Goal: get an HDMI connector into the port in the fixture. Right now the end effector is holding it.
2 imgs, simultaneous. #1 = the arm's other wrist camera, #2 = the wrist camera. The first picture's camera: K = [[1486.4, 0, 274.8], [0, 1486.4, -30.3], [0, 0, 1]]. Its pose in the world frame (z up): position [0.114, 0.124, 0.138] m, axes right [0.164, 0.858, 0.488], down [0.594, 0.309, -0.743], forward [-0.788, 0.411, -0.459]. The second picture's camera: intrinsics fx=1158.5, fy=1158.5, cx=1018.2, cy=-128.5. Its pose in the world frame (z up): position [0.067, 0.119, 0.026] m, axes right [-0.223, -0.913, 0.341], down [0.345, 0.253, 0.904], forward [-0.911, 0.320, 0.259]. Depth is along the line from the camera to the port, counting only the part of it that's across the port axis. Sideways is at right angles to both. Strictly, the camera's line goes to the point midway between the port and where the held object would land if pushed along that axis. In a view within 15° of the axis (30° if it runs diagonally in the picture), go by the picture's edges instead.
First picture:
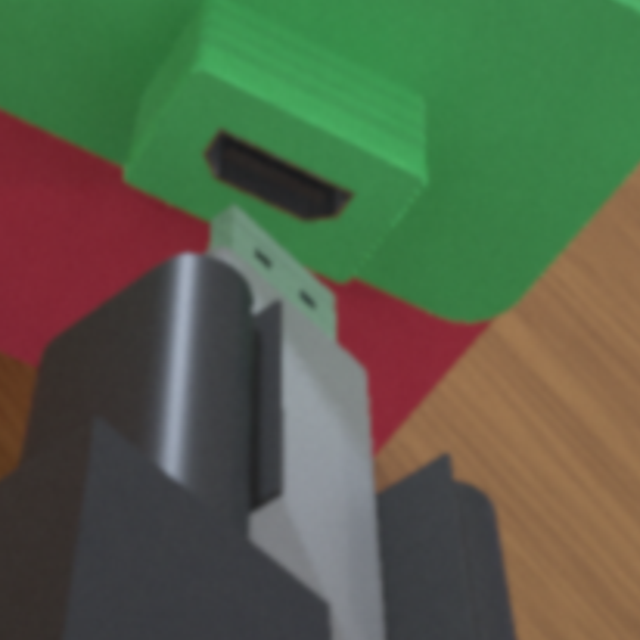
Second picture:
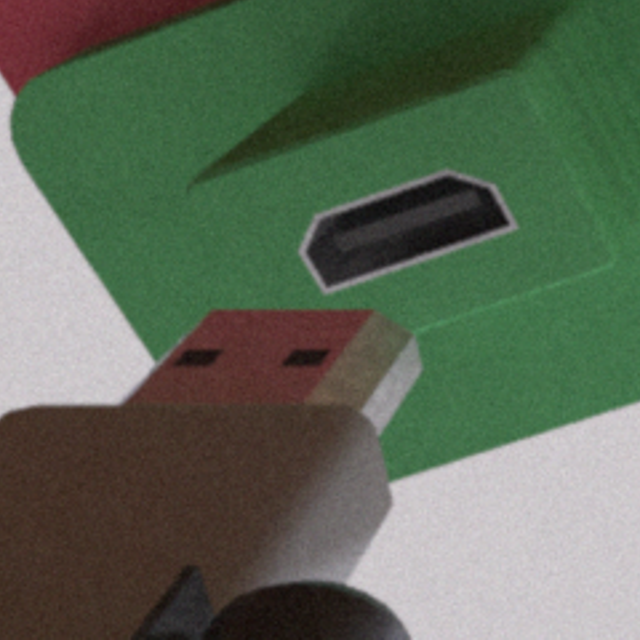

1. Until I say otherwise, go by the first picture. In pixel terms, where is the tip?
[266, 261]
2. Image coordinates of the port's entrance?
[274, 180]
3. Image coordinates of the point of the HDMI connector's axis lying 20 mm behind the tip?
[265, 421]
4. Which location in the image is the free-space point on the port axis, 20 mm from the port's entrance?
[260, 322]
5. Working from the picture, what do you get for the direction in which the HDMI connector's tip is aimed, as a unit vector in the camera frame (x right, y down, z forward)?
[0.00, -0.47, 0.88]
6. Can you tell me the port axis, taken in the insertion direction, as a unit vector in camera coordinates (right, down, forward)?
[0.06, -0.50, 0.87]
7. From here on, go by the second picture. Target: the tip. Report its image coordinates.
[303, 337]
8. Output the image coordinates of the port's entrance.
[401, 226]
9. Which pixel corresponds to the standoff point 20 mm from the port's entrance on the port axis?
[218, 434]
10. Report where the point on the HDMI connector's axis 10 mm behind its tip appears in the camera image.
[193, 471]
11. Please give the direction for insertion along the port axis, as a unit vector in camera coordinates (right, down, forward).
[-0.01, -0.27, 0.96]
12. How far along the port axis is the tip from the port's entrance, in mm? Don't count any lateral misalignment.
12 mm
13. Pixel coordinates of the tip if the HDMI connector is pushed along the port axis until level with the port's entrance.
[401, 226]
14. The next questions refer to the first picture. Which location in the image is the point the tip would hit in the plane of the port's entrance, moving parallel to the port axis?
[274, 181]
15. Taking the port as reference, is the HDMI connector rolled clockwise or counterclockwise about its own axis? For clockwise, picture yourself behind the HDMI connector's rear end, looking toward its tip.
clockwise
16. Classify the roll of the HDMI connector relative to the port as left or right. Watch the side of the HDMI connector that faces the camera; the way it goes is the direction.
right
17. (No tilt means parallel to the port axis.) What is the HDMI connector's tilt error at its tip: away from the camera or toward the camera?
The tip is off by 2° away from the camera.
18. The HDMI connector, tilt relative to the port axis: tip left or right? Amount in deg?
3° left
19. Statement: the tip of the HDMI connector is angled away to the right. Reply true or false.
false
